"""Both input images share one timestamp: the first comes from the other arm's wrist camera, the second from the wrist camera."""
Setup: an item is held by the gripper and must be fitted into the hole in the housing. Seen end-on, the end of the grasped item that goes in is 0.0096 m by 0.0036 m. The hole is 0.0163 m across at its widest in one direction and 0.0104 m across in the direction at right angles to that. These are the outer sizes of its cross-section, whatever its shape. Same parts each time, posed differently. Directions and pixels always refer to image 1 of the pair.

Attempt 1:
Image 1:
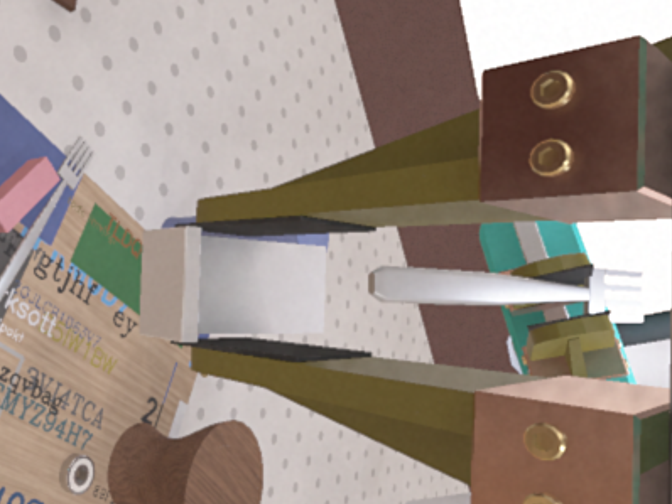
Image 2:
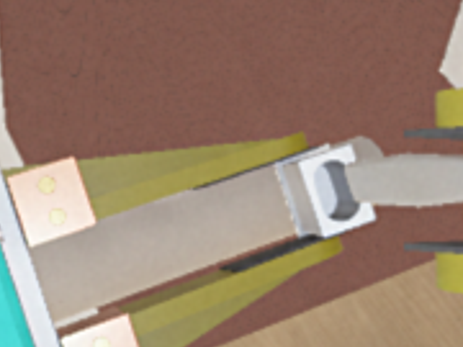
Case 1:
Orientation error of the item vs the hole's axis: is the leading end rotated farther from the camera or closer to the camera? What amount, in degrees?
0.0 deg
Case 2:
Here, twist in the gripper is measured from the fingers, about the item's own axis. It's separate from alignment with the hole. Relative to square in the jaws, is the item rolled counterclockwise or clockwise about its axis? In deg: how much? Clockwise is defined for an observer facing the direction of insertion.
counterclockwise, 19.1 deg
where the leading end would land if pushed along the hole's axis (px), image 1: [303, 279]

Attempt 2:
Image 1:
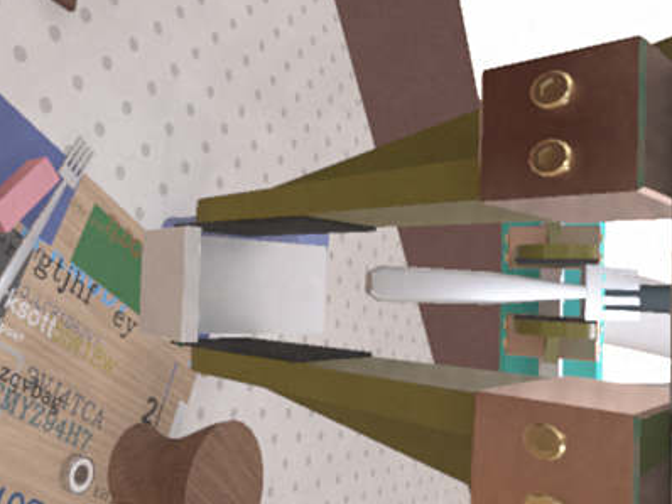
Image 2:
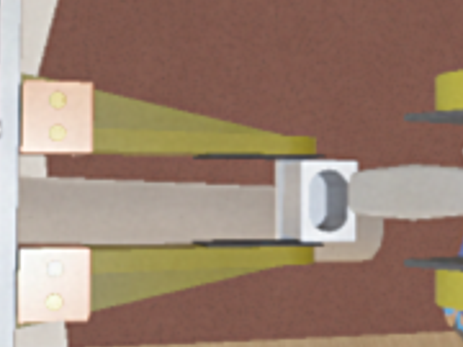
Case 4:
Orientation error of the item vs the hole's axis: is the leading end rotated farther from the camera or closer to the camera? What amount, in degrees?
0.0 deg
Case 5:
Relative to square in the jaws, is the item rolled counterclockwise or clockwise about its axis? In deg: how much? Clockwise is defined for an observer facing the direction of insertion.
0.0 deg
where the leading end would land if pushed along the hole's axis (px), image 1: [298, 279]
